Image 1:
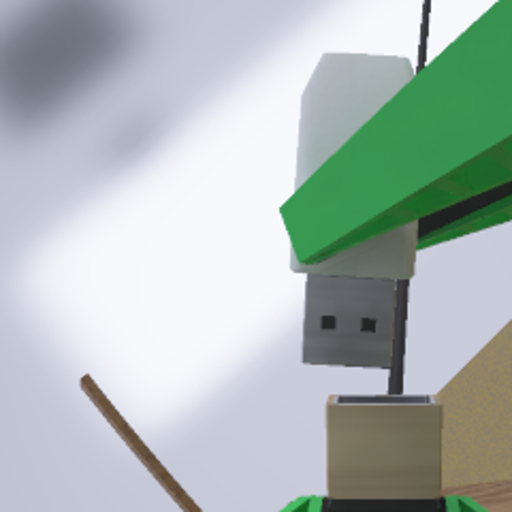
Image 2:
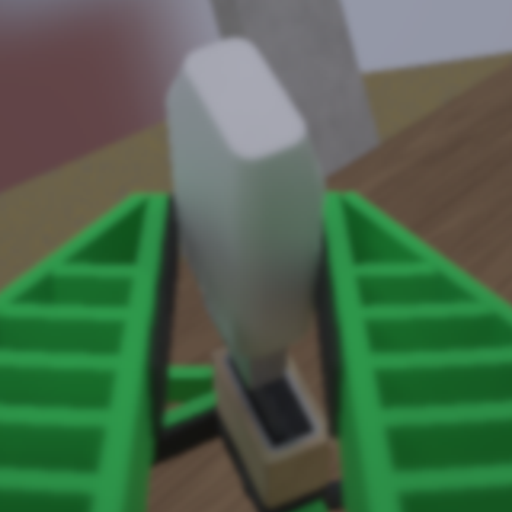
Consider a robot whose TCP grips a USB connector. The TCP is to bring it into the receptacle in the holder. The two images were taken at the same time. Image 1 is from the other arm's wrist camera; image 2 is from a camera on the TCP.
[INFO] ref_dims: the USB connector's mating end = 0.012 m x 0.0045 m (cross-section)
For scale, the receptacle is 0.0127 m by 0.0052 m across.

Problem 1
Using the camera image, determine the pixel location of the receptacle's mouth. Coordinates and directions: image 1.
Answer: x=384, y=399
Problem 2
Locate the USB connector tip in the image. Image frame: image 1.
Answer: x=346, y=364
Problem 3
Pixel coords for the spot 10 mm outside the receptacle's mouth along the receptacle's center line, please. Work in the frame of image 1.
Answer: x=384, y=327
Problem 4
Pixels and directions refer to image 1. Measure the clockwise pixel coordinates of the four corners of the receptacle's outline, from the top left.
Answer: x=338, y=396, x=429, y=396, x=431, y=403, x=336, y=403
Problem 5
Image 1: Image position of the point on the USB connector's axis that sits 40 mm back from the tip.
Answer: x=365, y=71
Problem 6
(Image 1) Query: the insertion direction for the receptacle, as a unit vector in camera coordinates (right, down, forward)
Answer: [0.00, 1.00, 0.09]
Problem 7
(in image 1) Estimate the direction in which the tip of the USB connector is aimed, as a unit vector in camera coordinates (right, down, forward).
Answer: [-0.06, 0.99, 0.08]
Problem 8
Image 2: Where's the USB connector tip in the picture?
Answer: x=244, y=338
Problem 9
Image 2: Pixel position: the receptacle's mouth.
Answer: x=270, y=394
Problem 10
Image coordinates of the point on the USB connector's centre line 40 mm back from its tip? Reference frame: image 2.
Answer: x=243, y=109
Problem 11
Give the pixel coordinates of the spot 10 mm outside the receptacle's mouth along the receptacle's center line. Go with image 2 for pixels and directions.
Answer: x=269, y=350
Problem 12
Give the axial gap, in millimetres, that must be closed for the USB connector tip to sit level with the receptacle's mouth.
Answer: 5 mm
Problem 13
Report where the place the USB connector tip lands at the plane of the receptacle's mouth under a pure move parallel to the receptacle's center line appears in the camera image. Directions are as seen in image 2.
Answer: x=245, y=360
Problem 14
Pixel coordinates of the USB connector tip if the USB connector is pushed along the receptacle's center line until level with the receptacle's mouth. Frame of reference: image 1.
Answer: x=346, y=400
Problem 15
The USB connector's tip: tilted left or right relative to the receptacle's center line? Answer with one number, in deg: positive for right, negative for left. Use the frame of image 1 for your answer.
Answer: -4
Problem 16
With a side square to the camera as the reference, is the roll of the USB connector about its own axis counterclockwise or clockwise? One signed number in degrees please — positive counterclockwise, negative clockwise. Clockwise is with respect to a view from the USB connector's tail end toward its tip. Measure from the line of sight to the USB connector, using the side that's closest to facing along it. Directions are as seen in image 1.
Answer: -1
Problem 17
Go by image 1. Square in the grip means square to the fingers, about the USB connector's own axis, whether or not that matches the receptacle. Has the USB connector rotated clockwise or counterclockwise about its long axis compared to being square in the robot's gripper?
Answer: Counterclockwise
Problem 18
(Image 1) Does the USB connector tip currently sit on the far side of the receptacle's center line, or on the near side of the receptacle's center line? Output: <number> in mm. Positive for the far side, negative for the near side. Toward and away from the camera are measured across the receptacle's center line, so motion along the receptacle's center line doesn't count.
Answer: -1
